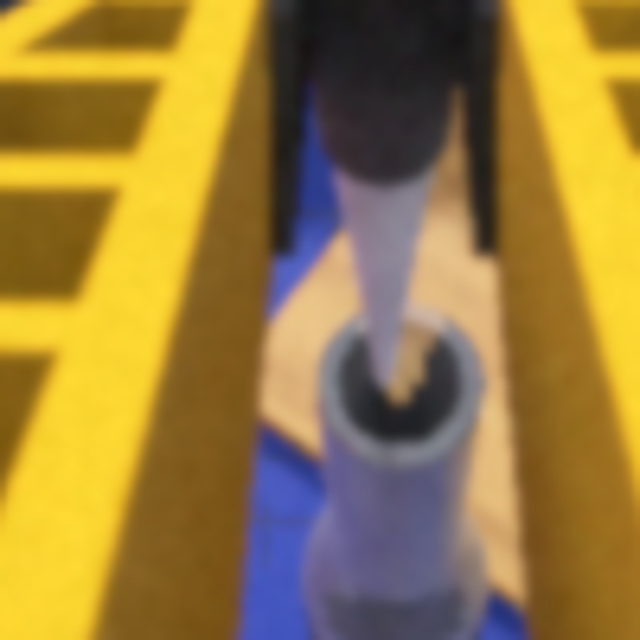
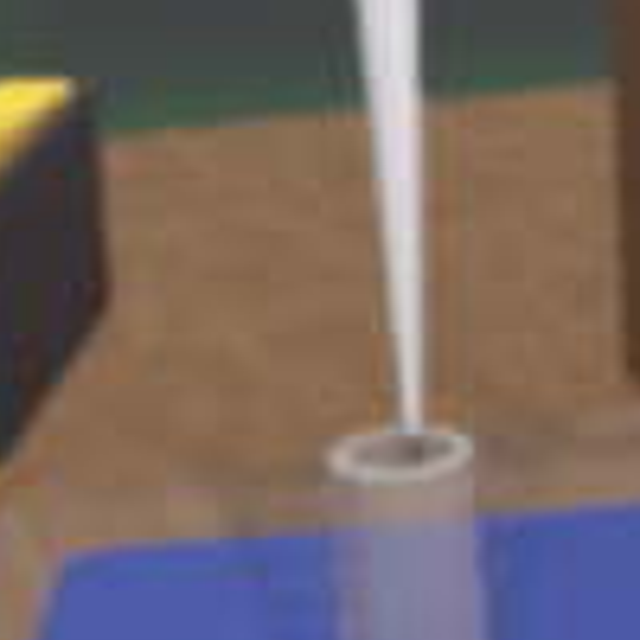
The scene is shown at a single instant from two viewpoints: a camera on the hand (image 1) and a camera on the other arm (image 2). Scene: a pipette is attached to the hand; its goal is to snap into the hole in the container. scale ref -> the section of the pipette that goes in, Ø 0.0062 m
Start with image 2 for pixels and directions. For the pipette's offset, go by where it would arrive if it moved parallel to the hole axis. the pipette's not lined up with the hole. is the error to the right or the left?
to the right

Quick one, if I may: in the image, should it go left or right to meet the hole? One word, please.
left

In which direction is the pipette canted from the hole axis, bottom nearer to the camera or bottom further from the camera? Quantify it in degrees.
0 degrees

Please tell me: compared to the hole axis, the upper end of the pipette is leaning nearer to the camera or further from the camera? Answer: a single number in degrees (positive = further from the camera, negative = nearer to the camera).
0
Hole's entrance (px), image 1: (400, 382)
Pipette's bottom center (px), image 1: (384, 377)
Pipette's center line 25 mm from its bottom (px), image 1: (384, 276)
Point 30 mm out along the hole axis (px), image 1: (403, 257)
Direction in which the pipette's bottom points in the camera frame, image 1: [0.00, 0.44, 0.90]
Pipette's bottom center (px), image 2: (413, 433)
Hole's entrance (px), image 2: (401, 450)
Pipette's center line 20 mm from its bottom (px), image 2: (400, 214)
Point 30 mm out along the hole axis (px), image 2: (380, 119)
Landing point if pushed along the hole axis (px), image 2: (414, 449)
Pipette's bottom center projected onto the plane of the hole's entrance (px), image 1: (384, 383)
